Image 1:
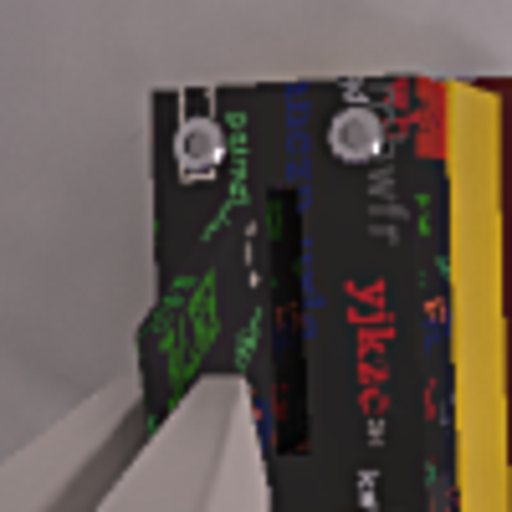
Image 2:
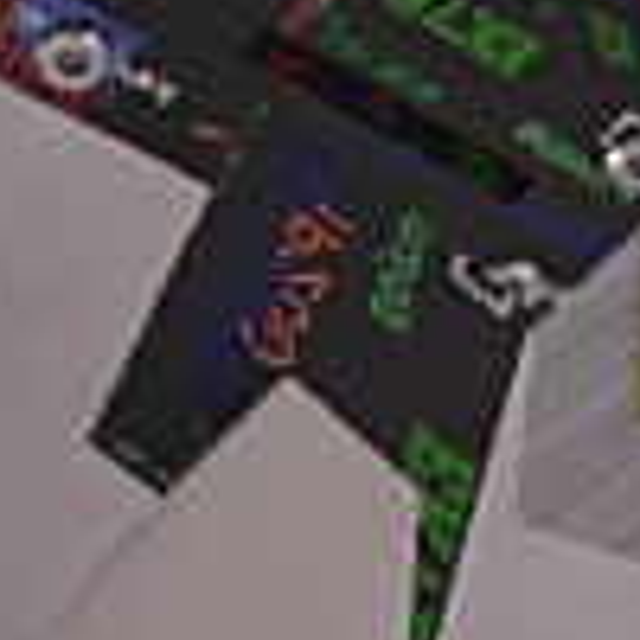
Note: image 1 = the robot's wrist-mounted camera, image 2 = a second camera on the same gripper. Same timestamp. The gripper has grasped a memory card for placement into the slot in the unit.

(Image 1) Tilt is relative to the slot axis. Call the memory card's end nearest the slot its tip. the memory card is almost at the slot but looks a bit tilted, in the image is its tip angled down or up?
its tip is angled up.
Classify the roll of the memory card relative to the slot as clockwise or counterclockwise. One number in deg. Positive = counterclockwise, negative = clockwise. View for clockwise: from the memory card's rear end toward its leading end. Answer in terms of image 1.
-1.1
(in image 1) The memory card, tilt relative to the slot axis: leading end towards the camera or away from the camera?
Away
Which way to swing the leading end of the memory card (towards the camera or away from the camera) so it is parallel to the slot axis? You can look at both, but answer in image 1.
Towards
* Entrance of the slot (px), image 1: [287, 322]
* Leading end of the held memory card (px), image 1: [251, 333]
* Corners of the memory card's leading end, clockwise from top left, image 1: [227, 202], [250, 201], [276, 457], [254, 458]
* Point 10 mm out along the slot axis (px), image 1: [253, 330]
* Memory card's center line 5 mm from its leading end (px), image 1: [240, 353]
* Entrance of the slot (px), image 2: [392, 118]
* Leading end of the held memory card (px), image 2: [396, 213]
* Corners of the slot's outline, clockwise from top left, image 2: [264, 23], [540, 179], [512, 206], [236, 55]
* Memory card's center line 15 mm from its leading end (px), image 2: [336, 358]
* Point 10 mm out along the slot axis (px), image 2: [398, 213]
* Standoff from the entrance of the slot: 10.2 mm
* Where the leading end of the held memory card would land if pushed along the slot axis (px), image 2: [390, 116]
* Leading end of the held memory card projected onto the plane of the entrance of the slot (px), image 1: [286, 325]
